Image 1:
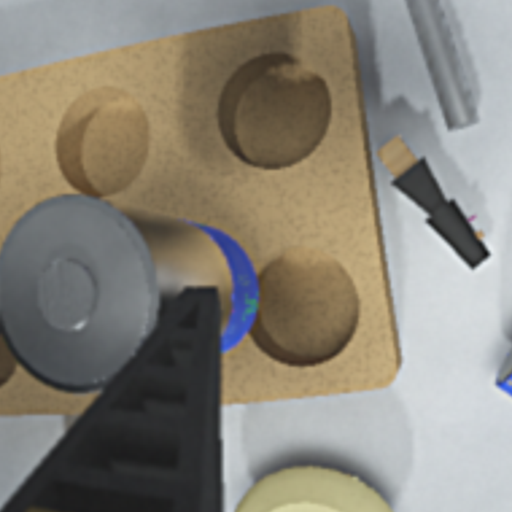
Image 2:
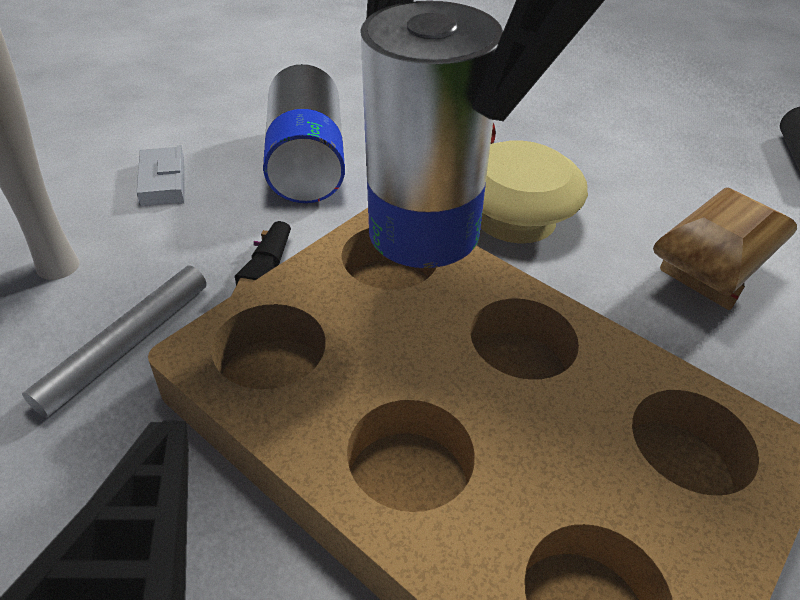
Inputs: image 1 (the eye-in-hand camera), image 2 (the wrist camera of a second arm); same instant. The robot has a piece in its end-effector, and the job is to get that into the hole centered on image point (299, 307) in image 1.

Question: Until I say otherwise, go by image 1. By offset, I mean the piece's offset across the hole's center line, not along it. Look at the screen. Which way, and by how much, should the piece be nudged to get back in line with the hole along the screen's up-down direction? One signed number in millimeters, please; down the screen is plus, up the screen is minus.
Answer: +11 mm
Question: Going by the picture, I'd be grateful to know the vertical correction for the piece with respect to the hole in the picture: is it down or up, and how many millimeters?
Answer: Down, 11 mm
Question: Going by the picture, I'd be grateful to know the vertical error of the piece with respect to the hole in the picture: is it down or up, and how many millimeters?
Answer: Up, 11 mm
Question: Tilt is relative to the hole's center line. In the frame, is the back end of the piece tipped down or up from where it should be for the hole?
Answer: up
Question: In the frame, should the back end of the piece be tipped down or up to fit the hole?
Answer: down
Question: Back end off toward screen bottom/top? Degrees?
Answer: Toward screen top, 3°
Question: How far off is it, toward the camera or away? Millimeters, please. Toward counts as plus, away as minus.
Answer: -18 mm
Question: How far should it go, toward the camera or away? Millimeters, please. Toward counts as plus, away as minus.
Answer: +18 mm
